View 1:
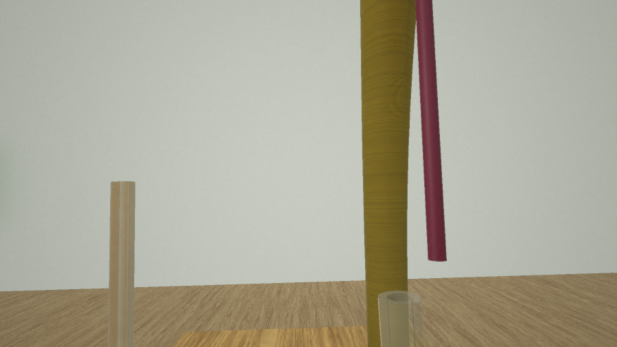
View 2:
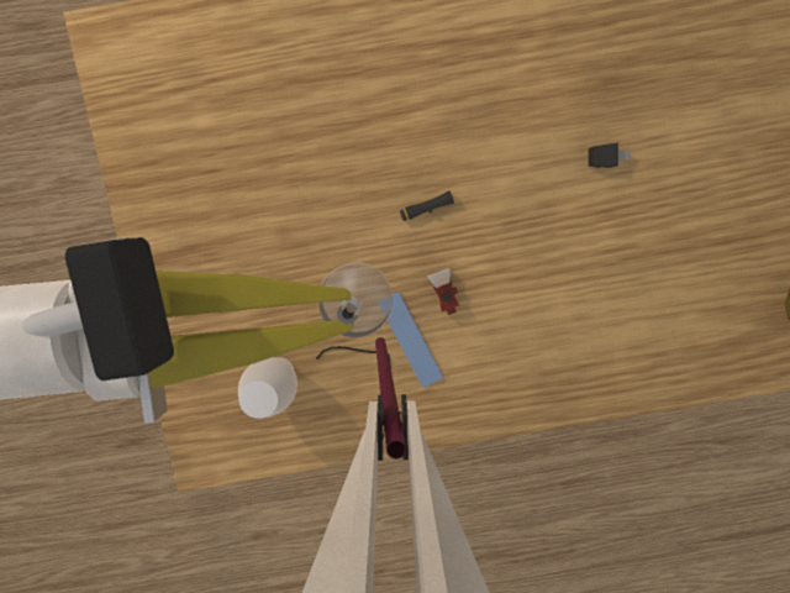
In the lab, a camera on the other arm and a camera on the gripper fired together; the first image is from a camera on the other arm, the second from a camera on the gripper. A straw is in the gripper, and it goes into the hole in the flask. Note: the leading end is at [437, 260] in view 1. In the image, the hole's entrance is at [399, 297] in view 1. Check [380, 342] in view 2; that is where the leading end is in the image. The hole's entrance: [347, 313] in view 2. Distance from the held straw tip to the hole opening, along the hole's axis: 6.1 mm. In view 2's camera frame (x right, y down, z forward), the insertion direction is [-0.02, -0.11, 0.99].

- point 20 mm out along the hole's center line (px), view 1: [393, 224]
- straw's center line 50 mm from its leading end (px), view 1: [429, 111]
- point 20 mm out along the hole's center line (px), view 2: [344, 318]
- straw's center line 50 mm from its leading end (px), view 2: [384, 368]
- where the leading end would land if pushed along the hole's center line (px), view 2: [380, 340]
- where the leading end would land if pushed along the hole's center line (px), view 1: [438, 279]

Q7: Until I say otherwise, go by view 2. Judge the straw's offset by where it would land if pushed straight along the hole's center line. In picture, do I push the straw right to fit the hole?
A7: No

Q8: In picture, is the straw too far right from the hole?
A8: Yes

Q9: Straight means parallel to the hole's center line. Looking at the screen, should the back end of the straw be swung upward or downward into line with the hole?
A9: upward

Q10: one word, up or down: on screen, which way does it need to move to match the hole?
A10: up

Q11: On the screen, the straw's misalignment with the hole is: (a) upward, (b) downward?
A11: (b) downward

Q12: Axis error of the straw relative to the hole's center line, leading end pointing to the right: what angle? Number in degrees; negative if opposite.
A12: -3
